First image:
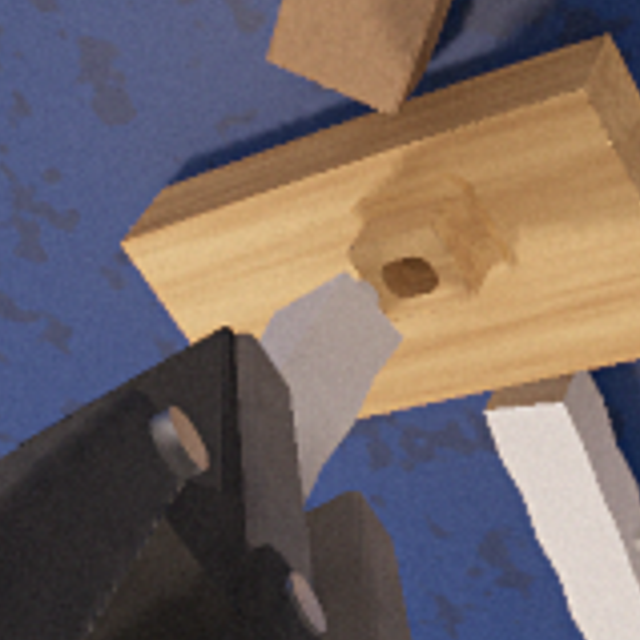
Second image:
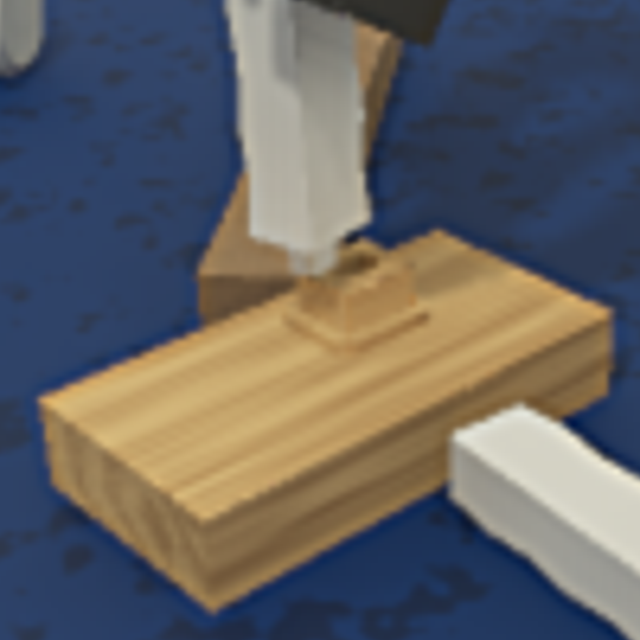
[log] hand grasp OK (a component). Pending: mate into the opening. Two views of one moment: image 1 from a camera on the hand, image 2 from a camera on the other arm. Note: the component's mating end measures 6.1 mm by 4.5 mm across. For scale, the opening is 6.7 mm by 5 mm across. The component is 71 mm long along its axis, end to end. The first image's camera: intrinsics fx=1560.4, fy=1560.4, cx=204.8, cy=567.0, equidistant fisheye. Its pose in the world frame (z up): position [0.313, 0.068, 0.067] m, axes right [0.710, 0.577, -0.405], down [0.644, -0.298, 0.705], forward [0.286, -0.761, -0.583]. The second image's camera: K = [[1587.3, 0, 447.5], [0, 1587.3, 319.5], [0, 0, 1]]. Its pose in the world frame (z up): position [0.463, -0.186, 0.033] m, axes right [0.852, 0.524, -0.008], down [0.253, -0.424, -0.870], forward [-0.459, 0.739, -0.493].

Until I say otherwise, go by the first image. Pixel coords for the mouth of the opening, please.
(409, 277)
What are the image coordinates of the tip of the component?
(355, 298)
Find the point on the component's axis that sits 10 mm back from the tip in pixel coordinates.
(321, 350)
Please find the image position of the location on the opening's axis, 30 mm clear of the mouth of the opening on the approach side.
(311, 457)
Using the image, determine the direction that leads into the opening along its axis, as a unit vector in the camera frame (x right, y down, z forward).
[0.40, -0.70, 0.58]
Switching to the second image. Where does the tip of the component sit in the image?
(314, 265)
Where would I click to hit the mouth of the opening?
(354, 265)
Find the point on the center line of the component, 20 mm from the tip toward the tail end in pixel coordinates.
(301, 116)
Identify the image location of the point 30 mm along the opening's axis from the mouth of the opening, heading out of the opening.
(345, 43)
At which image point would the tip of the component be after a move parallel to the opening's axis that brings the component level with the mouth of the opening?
(314, 279)
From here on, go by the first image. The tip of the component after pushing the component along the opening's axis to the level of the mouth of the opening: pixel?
(361, 287)
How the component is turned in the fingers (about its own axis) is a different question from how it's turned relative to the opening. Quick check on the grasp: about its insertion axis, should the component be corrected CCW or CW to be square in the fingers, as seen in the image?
CW
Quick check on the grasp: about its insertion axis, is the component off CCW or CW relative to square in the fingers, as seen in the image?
CCW
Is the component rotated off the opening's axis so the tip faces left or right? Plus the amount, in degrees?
2° right
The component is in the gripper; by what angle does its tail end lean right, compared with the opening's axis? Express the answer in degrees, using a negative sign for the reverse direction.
-2
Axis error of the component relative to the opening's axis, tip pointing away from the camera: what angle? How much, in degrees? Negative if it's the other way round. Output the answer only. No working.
+1
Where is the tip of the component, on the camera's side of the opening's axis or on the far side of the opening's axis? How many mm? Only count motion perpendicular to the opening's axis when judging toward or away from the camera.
4.8 mm to the far side
